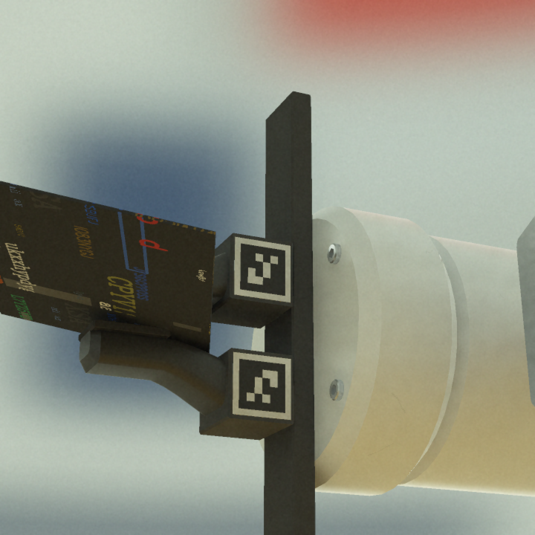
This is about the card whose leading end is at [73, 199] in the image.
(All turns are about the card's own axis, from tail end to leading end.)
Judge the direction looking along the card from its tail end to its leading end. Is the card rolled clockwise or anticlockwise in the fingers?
Anticlockwise
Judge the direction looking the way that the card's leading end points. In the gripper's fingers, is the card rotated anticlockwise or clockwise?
Anticlockwise
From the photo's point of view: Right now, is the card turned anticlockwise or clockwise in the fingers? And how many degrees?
Clockwise, 13°
